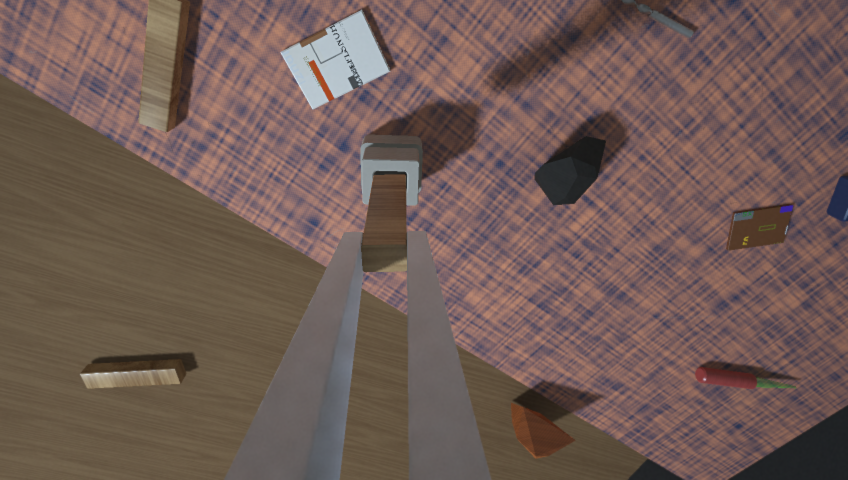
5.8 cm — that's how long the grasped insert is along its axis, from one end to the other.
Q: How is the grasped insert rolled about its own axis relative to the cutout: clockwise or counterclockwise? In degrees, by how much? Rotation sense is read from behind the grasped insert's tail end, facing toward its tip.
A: counterclockwise, 2°
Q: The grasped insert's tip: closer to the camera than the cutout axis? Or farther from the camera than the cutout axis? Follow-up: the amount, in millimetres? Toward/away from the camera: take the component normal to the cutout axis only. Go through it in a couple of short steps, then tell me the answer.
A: Tip at (389, 185), cutout at (390, 183)
Gap along the axis ≈ 21.6 mm
Pushed straight in, it lands at (391, 167)
Its miss has a component of 15.5 px closer to the camera
Scale that way ≈ 2.13 px/mm
Offset = 15.5 / 2.13 = 7.3 mm
Final answer: closer, 7.3 mm
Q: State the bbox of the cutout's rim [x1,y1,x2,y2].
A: [373, 171, 407, 194]
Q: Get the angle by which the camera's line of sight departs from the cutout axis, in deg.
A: 21°
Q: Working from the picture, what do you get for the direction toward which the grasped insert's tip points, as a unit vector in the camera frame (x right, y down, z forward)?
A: [-0.04, -0.47, 0.88]
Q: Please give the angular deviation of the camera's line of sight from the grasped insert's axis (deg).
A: 21°
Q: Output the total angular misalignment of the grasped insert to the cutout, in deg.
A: 0°
